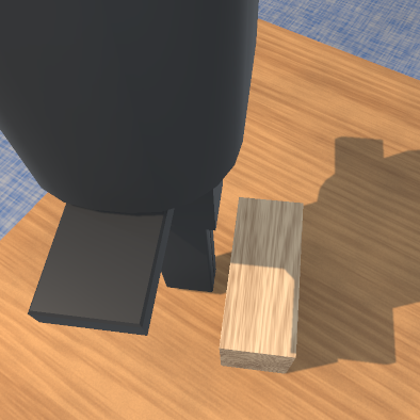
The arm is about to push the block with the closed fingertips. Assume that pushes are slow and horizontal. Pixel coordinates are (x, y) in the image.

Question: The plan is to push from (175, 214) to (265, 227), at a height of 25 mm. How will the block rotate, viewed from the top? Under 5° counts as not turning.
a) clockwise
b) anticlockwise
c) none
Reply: a
